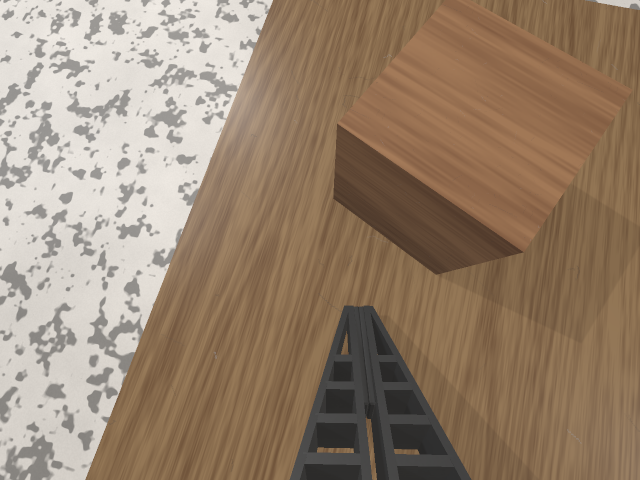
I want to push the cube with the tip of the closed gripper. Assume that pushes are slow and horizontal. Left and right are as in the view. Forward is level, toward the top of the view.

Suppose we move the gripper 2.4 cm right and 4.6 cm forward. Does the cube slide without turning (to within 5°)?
Yes

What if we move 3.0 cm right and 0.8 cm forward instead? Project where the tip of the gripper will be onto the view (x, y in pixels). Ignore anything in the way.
(420, 296)

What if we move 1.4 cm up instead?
(361, 315)

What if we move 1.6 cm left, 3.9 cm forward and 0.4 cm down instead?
(322, 236)

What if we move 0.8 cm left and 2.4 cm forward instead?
(340, 264)
